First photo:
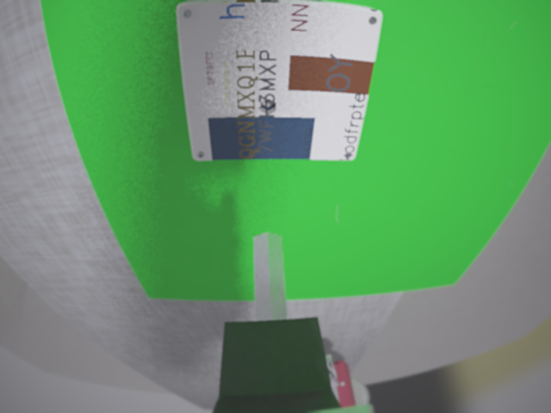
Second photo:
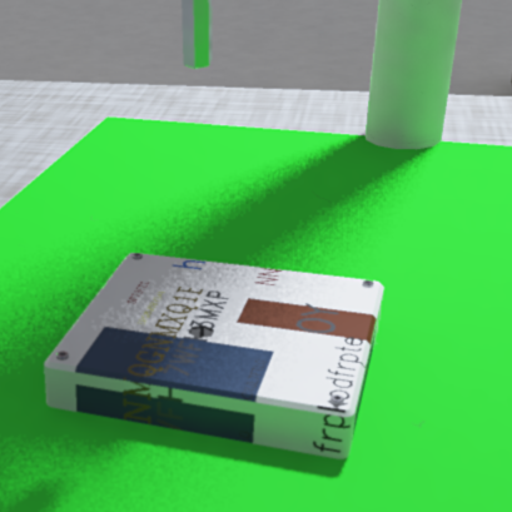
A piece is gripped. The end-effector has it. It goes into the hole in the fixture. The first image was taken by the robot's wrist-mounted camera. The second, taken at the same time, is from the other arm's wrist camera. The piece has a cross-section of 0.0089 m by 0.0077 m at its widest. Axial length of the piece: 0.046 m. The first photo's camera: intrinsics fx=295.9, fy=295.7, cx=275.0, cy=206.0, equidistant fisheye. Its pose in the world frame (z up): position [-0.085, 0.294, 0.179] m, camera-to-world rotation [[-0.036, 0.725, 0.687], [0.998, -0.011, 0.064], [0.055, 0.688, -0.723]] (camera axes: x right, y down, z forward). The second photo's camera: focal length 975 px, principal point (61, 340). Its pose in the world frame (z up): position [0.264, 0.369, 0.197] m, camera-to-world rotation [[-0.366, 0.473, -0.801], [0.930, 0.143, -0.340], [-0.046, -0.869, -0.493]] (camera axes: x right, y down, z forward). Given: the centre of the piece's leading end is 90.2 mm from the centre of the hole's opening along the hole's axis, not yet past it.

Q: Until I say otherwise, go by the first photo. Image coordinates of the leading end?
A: (267, 238)

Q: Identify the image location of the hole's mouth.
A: (268, 106)

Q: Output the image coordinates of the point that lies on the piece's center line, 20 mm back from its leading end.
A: (270, 305)

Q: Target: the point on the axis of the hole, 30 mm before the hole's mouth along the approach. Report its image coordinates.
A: (270, 134)

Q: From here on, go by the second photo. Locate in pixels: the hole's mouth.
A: (201, 331)

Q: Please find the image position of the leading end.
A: (197, 63)

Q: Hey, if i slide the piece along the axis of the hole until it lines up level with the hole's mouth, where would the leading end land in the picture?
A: (191, 329)

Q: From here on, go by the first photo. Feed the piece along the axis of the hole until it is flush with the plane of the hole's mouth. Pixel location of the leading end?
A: (261, 106)

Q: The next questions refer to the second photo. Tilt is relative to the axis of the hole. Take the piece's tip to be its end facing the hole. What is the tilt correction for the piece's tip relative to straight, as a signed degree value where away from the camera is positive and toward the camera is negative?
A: -10.1°

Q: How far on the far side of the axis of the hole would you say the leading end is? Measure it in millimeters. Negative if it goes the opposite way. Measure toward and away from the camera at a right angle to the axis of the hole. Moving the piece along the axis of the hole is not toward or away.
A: 1.0

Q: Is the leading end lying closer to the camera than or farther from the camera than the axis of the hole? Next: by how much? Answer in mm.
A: Farther, 1.0 mm

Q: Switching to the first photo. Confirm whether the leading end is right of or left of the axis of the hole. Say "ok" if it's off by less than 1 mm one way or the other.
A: Left
